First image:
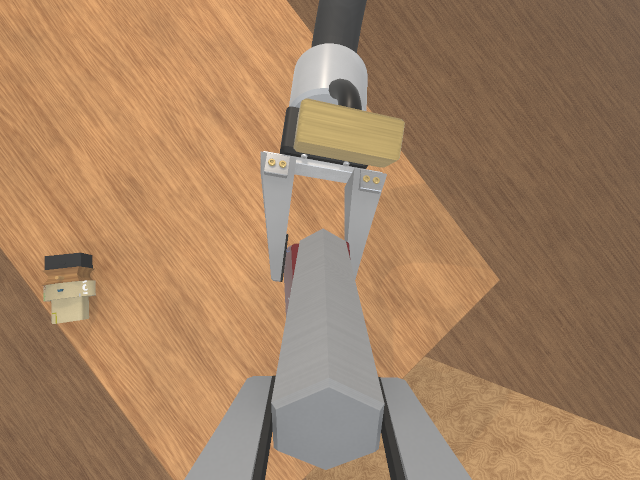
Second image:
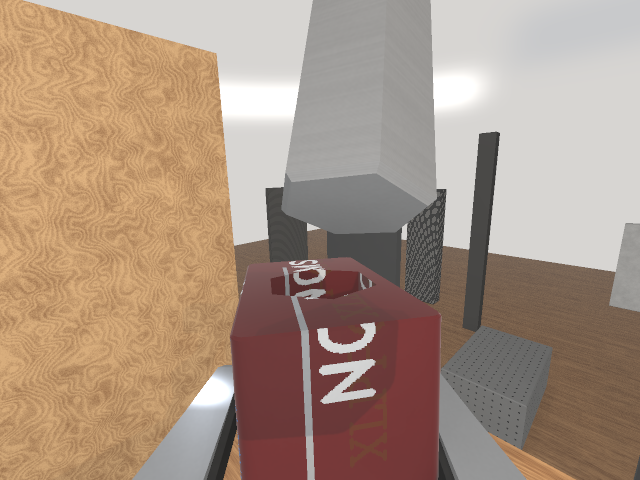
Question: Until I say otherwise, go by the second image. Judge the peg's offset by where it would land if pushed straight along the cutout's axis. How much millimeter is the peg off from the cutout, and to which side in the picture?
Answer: 7.1 mm to the right

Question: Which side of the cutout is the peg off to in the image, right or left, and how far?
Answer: Right, 7.1 mm

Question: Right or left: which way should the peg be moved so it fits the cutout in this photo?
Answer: left

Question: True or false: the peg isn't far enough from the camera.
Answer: True

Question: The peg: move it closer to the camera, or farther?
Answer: Farther

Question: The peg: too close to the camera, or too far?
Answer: Too close

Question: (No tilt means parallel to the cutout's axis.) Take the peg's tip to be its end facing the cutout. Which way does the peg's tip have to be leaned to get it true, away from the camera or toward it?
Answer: Away

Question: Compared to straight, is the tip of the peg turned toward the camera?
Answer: Yes

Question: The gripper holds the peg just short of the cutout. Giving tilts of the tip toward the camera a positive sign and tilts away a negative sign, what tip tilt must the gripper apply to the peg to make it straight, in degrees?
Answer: -27°

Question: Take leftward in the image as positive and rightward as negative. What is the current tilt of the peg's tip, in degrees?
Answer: 7°

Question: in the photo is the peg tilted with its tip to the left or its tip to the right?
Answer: left
